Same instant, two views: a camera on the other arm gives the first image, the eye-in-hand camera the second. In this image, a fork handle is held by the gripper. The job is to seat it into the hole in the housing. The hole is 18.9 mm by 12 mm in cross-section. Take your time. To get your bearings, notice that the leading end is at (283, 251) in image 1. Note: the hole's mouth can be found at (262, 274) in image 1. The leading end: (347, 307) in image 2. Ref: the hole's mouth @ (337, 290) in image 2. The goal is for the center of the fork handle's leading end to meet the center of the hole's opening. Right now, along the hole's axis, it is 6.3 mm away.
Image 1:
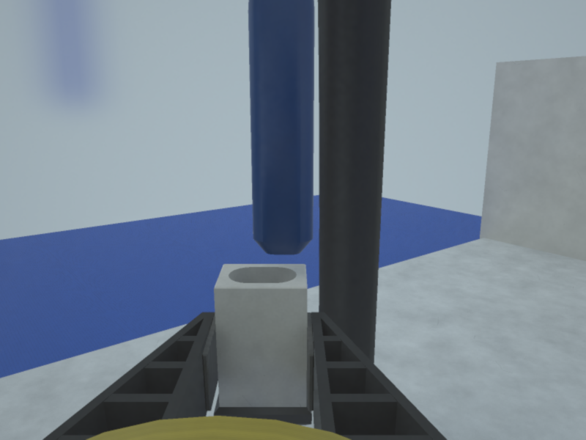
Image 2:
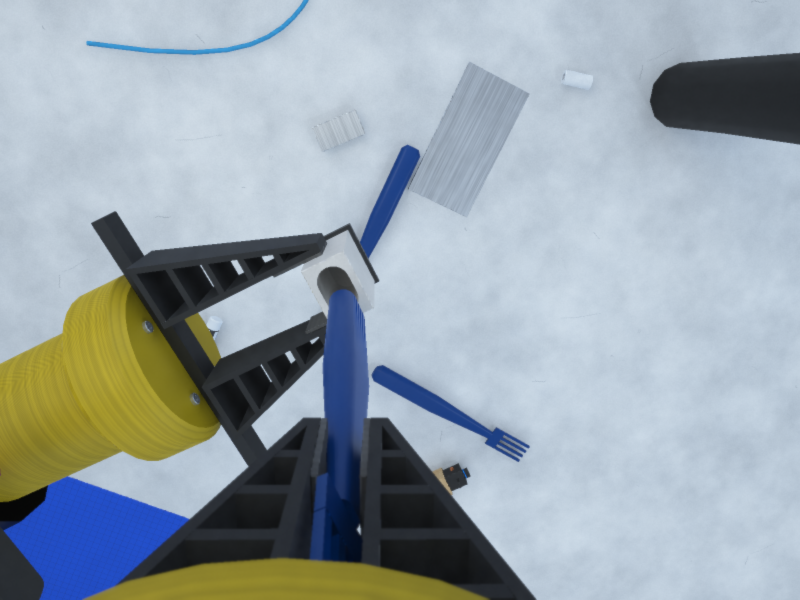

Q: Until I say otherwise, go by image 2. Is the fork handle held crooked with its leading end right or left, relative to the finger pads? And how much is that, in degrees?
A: left, 3 degrees
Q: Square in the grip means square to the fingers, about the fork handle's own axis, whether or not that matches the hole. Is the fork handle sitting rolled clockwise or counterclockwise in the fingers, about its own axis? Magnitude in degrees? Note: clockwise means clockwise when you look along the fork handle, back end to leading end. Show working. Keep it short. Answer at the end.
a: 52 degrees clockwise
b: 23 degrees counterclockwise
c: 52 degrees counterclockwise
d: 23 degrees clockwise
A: Across its leading end, its midline runs from (339, 311) to (354, 304)
Square in the fingers, that would run from (338, 307) to (355, 307)
So it's rolled about 23° counterclockwise
So: b
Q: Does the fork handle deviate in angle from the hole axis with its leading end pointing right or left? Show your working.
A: Leading end at (347, 307)
50 mm back along its center line: (346, 360)
If it were straight, that would be at (339, 363)
The difference has a component of 5.9 px right
At about 3.52 px/mm, that's 5.9 / 3.52 = 1.7 mm
Its back end leans asin(1.7 / 50) = 2° that way, so its leading end points left
So: left
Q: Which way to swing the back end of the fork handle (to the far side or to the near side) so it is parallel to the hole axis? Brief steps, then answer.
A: Leading end at (347, 307)
50 mm back along its center line: (346, 360)
If it were straight, that would be at (339, 363)
The difference has a component of 4.4 px to the near side
At about 3.24 px/mm, that's 4.4 / 3.24 = 1.4 mm
Its back end leans asin(1.4 / 50) = 2° that way, so its leading end points to the far side
So: far side
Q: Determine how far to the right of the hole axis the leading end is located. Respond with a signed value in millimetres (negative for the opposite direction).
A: 4.2
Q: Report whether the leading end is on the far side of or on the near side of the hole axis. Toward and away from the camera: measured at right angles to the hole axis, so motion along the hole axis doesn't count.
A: far side
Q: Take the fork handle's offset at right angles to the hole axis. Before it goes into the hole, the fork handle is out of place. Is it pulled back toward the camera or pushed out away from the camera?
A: Pushed out
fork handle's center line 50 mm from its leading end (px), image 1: (281, 61)
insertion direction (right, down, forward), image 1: [0.00, 0.96, 0.26]
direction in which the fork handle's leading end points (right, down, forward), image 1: [0.00, 0.97, 0.22]
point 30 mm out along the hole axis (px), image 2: (332, 317)
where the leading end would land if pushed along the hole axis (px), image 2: (347, 302)
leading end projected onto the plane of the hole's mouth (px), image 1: (283, 273)
